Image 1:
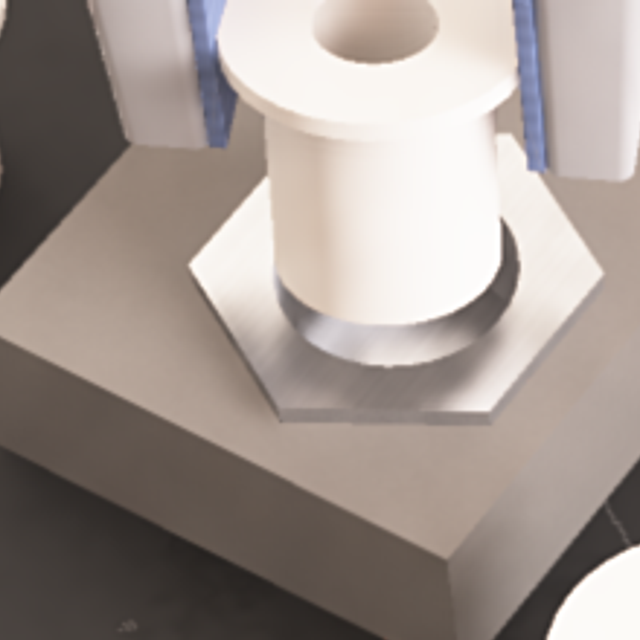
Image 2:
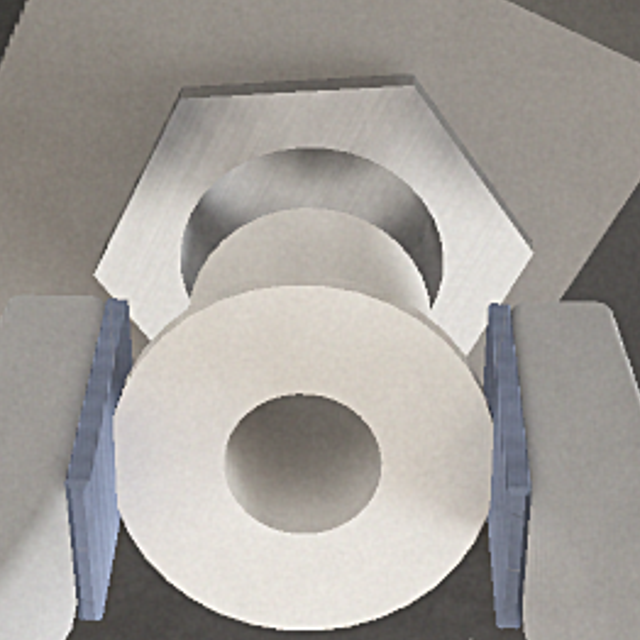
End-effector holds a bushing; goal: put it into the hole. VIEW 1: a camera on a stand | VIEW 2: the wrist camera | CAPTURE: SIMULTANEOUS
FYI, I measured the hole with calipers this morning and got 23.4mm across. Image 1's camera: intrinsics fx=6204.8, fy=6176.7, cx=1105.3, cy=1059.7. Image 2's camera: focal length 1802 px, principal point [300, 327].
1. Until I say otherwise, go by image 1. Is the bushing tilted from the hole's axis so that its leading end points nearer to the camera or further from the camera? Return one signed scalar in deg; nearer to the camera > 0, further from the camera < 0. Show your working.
Leading end at [387, 251]
20 mm back along its center line: [378, 82]
If it were straight, that would be at [369, 109]
The difference has a component of 29.0 px further from the camera
At about 8.31 px/mm, that's 29.0 / 8.31 = 3.5 mm
Its tail end leans asin(3.5 / 20) = 10° that way, so its leading end points nearer to the camera
Final answer: 10
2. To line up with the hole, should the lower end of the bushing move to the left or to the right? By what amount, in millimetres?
0.6 mm right
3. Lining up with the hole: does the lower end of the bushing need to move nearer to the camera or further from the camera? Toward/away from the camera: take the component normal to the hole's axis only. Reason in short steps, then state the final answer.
Image 1: leading end at [387, 251], hole at [396, 269]
Image 2: leading end at [309, 322], hole at [311, 264]
Let g be the gap along the axis, d the offset away from image 1's camera, and s the offset to the right in image 1
s ≈ -0.6 mm
In image 1 it looks 1.7 mm out along the axis: 0.64 g + 0.77 d = 1.7
In image 2 it looks 5.1 mm out along the axis: 0.53 g - 0.81 d - 0.24 s = 5.1
Solving: g = 5.6 mm, d = -2.5 mm
Final answer: further
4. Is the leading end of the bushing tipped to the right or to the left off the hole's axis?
left
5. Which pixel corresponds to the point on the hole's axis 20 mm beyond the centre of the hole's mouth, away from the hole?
[379, 129]
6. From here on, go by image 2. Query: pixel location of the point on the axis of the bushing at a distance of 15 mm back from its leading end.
[305, 397]
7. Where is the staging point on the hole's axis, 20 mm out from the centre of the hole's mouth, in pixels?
[304, 397]
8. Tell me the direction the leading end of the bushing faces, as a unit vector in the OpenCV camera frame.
[0.02, -0.40, 0.92]
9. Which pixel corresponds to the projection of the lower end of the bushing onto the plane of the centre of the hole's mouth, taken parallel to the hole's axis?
[311, 288]
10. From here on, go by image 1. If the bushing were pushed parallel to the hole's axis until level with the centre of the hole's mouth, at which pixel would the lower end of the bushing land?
[392, 289]
